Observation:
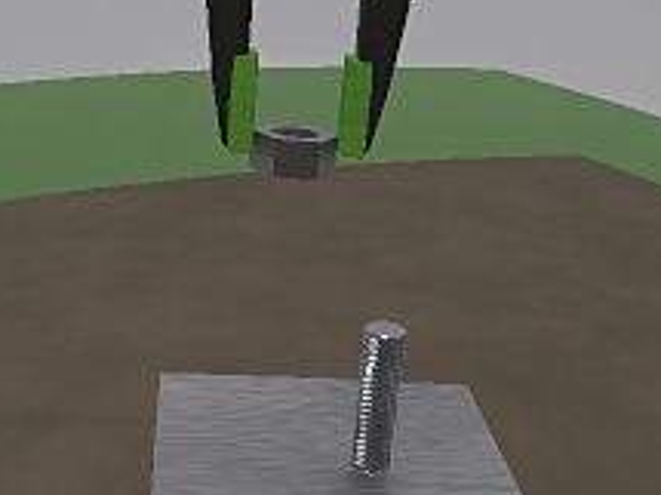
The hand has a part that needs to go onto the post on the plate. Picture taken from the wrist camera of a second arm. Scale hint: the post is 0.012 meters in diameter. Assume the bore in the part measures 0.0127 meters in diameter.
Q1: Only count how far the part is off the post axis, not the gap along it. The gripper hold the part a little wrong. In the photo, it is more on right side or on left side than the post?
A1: Left side
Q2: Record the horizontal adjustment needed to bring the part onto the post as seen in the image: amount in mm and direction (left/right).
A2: 28.7 mm right
